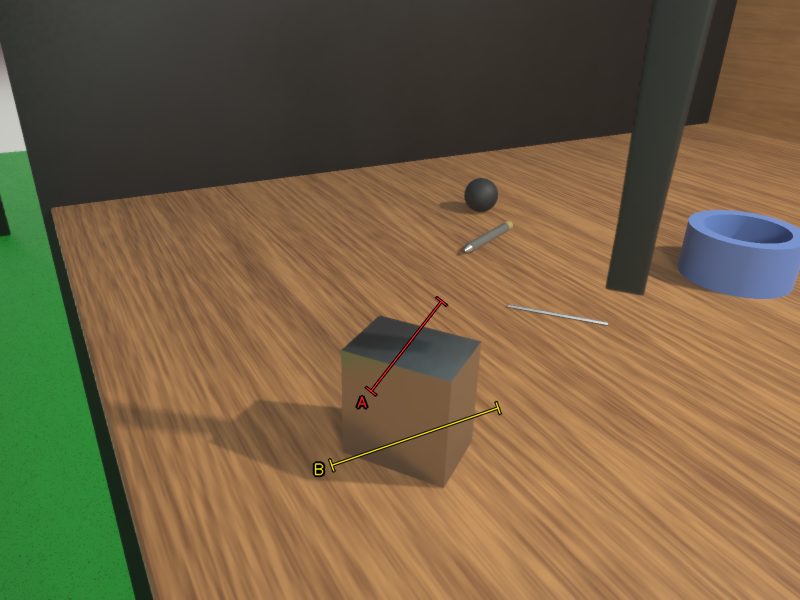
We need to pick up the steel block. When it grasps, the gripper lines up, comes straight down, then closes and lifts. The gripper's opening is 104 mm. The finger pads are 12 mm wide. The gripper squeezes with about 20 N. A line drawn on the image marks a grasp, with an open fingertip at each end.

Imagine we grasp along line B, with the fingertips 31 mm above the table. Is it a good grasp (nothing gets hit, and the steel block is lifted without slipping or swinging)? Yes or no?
No
